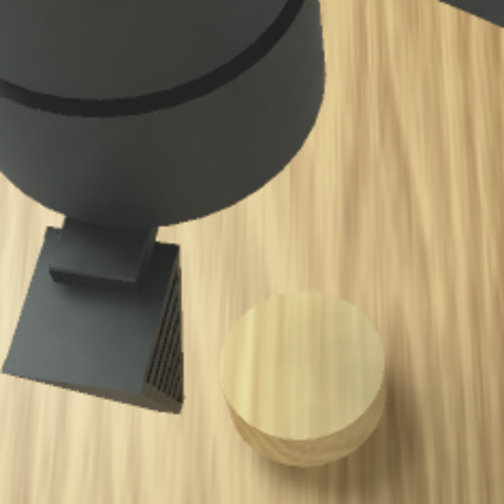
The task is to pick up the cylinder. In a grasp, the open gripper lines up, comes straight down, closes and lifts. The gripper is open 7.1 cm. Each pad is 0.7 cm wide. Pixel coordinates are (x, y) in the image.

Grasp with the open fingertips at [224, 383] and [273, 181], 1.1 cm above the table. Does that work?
No.
